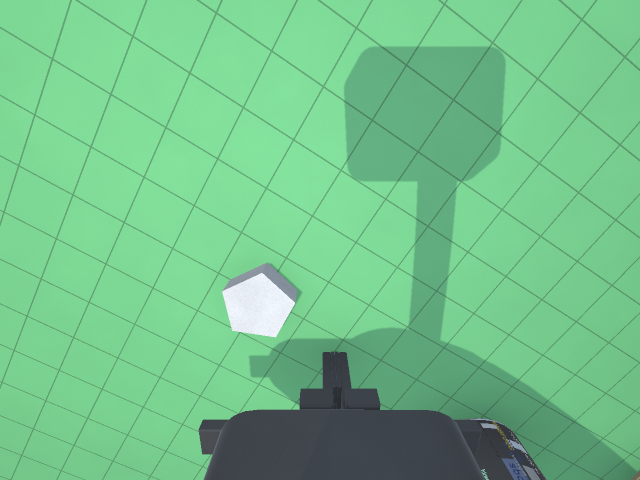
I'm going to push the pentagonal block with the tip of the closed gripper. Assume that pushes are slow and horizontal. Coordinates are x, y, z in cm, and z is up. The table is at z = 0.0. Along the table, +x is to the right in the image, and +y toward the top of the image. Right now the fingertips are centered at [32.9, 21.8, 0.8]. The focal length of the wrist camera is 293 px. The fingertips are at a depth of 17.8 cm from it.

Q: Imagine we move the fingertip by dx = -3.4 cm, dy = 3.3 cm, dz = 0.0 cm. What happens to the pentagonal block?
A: It slides along with almost no turn.

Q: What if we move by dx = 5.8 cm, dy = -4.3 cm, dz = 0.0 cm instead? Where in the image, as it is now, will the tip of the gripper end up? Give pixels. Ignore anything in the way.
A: [422, 418]
